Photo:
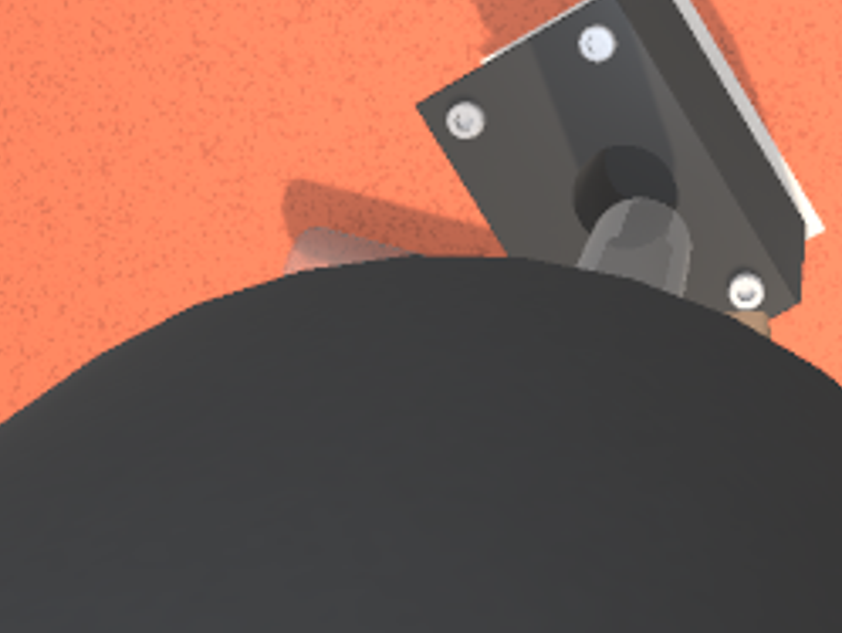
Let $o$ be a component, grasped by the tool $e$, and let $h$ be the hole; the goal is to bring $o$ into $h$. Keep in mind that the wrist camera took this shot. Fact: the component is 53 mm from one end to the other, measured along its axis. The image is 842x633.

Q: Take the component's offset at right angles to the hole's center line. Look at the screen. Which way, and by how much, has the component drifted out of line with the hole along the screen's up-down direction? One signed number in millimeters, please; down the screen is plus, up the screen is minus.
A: +4 mm
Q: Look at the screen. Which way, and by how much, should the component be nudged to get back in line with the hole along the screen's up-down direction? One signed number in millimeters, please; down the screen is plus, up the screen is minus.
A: -4 mm
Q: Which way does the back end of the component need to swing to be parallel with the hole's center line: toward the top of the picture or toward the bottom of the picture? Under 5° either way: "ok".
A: ok
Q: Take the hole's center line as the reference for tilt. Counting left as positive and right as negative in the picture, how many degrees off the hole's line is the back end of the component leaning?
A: -3.8°
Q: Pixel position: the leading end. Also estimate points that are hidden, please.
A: [641, 244]
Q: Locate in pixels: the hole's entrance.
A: [625, 197]
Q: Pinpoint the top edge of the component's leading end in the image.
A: [640, 201]
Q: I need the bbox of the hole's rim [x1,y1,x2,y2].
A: [572, 145, 677, 248]
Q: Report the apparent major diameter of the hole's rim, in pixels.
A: 106 px
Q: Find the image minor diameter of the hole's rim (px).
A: 102 px
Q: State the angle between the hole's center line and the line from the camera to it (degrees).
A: 16.9°
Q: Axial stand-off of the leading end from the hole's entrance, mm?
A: 10 mm
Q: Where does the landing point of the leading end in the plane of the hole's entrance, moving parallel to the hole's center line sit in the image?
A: [653, 224]
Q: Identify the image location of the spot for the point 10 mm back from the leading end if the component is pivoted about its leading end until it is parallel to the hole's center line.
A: [628, 267]
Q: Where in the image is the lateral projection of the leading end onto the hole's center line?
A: [611, 215]
